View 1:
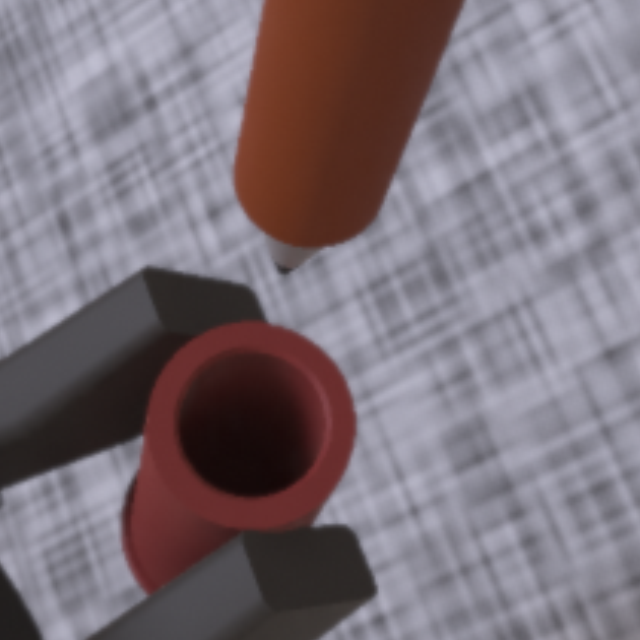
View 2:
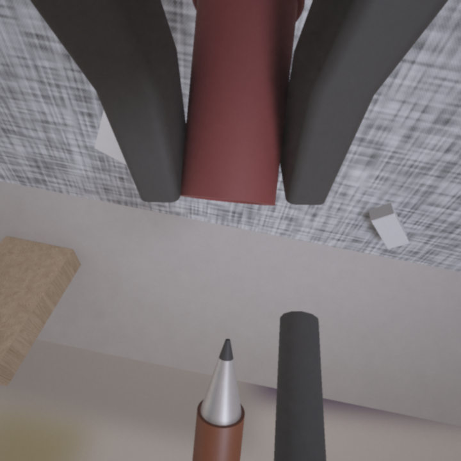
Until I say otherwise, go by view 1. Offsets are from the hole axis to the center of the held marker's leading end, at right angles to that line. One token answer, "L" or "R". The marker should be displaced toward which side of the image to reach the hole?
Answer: R

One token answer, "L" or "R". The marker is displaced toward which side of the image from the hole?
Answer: L

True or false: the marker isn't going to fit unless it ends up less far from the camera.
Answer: True

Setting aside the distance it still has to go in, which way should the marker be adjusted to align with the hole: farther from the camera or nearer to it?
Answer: Nearer
